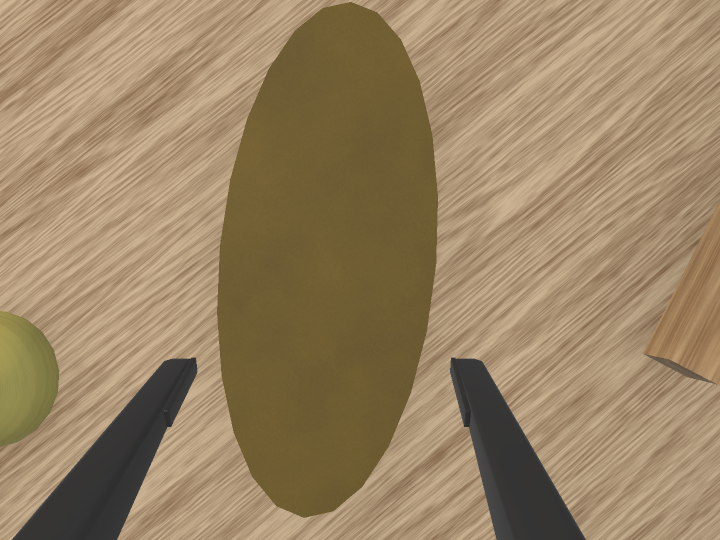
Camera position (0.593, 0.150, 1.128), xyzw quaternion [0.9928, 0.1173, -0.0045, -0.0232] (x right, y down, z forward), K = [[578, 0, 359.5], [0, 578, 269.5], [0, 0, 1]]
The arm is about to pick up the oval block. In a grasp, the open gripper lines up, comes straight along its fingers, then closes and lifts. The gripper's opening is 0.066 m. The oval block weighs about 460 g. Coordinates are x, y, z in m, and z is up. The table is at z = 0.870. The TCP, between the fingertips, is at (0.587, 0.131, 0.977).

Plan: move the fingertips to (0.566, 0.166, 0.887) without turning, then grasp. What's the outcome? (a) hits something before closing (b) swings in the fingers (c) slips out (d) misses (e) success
a
